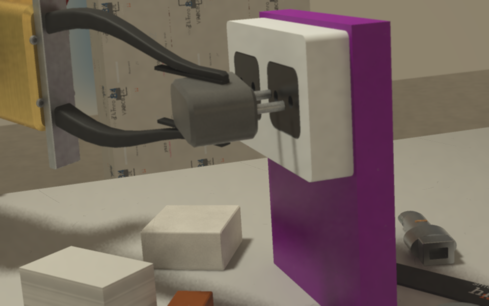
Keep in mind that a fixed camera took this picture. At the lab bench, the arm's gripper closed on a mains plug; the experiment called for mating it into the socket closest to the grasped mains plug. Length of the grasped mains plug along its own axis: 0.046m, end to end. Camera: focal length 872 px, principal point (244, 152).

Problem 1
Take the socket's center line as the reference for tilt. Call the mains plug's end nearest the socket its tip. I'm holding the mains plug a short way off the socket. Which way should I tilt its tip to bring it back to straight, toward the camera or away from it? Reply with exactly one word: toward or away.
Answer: away
